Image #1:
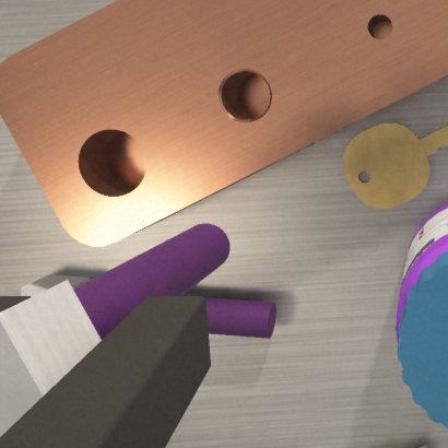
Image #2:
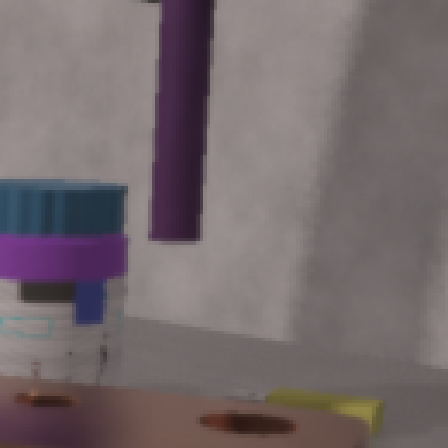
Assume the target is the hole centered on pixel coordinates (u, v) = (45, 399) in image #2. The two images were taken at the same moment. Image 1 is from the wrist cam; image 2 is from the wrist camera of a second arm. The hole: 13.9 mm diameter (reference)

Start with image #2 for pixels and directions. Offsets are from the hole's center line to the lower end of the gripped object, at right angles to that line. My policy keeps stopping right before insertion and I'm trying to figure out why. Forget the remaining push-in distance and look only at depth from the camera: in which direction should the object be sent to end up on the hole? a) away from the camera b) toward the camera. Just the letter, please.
b
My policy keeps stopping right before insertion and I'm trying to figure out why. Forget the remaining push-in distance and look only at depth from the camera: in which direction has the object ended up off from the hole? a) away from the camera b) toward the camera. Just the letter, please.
a
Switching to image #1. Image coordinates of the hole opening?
(245,95)
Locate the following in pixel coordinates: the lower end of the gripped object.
(206,246)
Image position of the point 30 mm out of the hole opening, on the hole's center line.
(207,96)
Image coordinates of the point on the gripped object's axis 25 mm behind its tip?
(162,274)
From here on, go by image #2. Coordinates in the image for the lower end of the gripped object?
(174,240)
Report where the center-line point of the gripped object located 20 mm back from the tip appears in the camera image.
(179,148)
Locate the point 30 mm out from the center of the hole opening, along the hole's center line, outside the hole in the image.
(52,258)
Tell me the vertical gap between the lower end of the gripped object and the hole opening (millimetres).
32.3 mm
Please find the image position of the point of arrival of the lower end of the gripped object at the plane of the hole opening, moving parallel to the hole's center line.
(165,382)
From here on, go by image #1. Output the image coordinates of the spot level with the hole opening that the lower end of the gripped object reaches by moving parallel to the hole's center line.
(245,220)
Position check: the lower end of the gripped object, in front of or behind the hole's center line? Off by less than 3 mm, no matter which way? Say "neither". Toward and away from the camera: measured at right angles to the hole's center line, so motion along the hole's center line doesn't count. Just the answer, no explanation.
Behind
